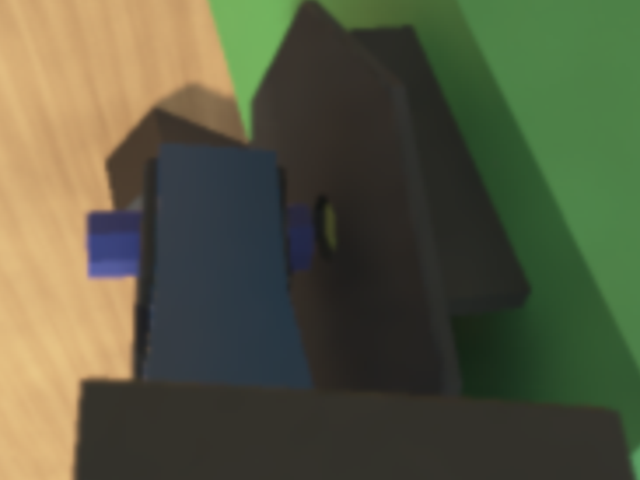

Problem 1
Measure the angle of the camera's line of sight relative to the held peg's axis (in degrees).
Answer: 78°
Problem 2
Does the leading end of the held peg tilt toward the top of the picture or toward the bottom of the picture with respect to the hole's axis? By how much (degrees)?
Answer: Down, 3°
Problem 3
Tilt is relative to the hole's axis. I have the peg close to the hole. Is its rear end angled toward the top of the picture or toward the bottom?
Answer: Top
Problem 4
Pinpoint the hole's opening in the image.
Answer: x=323, y=227
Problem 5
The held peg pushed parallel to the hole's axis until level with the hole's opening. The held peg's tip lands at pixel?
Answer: x=324, y=234
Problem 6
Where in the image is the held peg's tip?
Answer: x=305, y=236
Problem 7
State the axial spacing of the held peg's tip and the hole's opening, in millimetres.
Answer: 2 mm
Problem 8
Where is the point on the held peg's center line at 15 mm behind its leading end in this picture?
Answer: x=180, y=241
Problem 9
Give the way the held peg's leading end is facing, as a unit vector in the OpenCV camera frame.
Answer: [1.00, -0.04, 0.06]
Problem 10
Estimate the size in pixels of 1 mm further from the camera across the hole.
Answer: 2.5
